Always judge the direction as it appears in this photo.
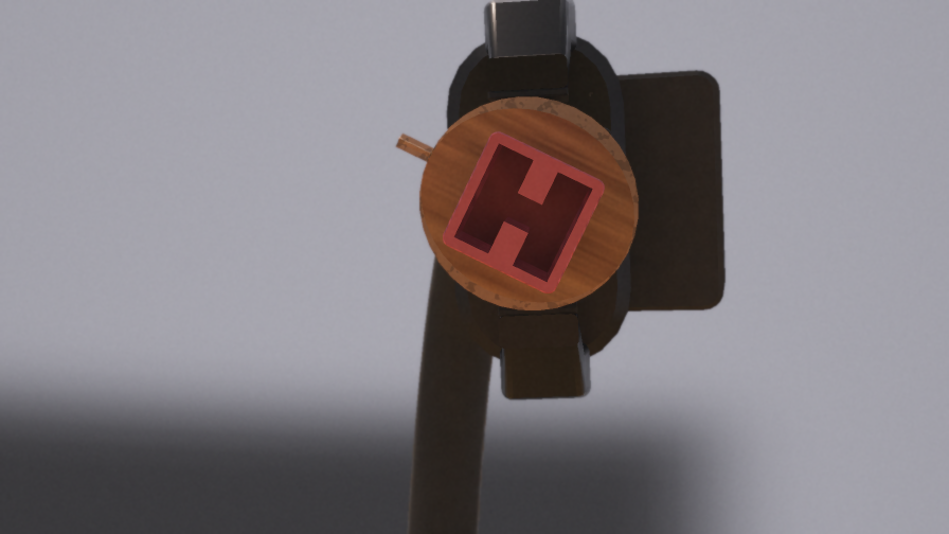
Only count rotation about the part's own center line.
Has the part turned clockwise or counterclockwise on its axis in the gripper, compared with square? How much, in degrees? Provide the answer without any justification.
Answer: clockwise, 28 degrees
